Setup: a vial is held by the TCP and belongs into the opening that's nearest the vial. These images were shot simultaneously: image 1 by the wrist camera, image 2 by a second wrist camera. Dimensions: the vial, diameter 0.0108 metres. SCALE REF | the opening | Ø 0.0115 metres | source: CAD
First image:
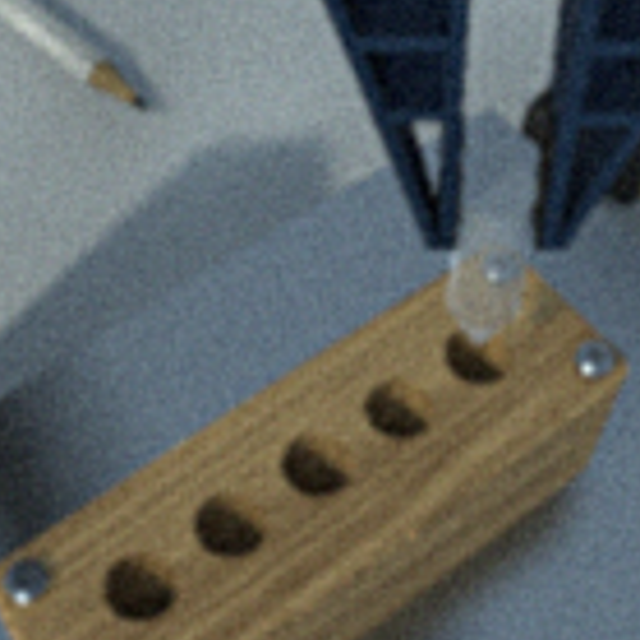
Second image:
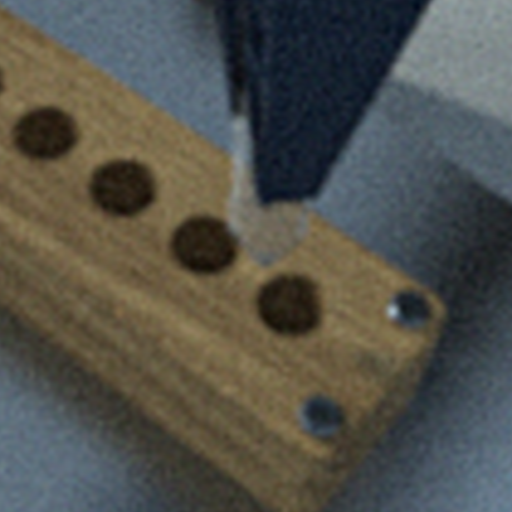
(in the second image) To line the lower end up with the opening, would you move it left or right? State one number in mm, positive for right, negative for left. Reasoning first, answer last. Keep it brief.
Lower end at (264, 259), opening at (291, 304)
Gap along the axis ≈ 12.8 mm
Pushed straight in, it lands at (257, 299)
Its miss has a component of 33.8 px left
Scale that way ≈ 6.38 px/mm
Offset = 33.8 / 6.38 = 5.3 mm
Final answer: +5.3

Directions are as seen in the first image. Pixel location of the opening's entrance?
(477, 355)

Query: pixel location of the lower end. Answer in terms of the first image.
(478, 336)

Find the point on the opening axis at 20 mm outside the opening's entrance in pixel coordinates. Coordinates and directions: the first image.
(494, 284)

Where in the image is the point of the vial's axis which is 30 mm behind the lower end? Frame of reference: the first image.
(495, 215)

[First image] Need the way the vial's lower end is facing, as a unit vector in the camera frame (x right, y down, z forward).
[-0.02, 0.47, 0.88]

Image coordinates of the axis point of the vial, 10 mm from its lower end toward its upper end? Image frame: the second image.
(268, 221)

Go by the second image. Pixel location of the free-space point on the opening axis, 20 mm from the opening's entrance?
(305, 240)

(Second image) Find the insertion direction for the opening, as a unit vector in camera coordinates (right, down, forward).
[-0.02, 0.41, 0.91]

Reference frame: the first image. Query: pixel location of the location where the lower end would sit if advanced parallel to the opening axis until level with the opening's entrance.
(468, 380)

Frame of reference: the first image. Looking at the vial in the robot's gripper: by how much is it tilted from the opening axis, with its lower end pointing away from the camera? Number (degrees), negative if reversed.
+1
